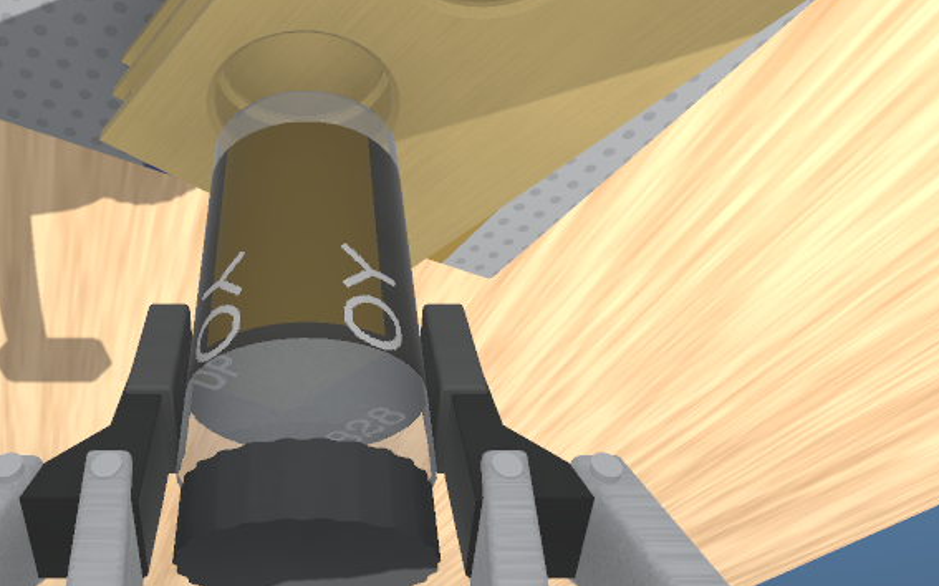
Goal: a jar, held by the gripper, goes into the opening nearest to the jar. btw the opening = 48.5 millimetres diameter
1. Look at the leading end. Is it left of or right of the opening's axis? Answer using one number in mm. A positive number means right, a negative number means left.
1

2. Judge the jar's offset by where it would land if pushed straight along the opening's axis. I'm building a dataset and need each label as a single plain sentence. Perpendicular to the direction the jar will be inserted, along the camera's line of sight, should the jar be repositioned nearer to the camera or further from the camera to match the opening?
It should be repositioned nearer to the camera.
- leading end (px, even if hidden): (305, 154)
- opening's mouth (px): (303, 109)
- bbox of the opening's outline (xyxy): [214, 37, 392, 170]
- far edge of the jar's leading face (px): (305, 207)
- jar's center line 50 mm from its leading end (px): (306, 321)
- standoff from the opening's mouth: 14 mm
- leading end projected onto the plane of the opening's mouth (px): (305, 117)
